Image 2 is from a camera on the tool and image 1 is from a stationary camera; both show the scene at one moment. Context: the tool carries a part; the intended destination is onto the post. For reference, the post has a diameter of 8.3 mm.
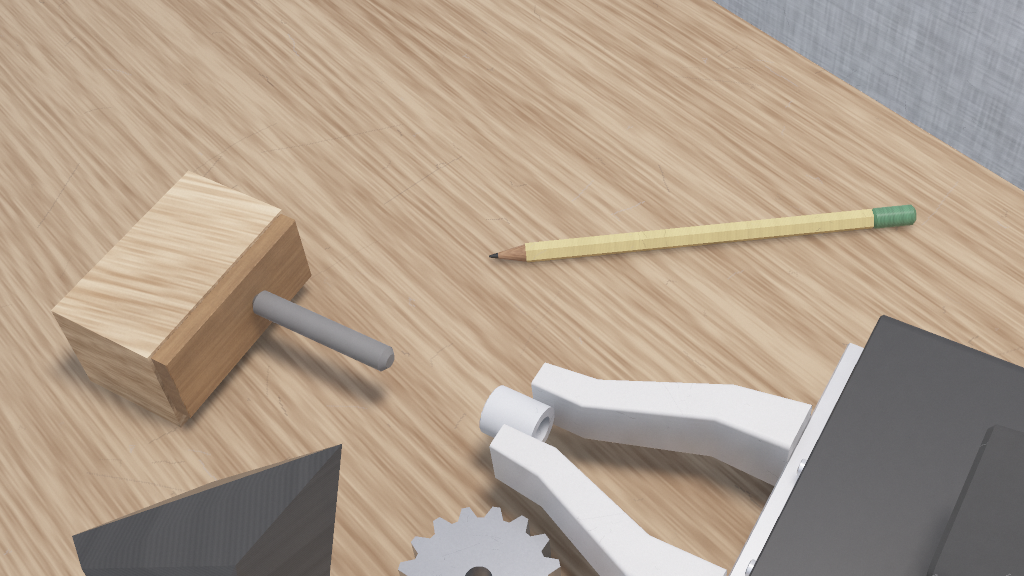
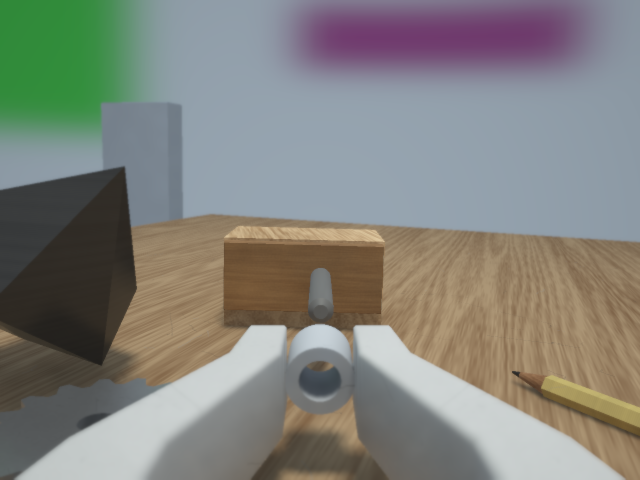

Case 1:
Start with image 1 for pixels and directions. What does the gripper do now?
It's lined up and straight, so slide it straight on.
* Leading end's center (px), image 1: (492, 408)
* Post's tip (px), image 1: (390, 361)
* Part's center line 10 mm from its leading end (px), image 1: (521, 421)
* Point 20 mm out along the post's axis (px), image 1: (444, 385)
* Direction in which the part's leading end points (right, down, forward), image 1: [-0.86, -0.35, 0.37]
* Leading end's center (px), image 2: (319, 353)
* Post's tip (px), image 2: (320, 311)
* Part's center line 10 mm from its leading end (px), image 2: (319, 368)
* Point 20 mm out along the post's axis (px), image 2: (320, 331)
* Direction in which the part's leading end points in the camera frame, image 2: [0.00, -0.14, 0.99]
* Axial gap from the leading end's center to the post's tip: 37.3 mm
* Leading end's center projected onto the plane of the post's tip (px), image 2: (319, 312)
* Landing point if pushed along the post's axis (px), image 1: (390, 362)
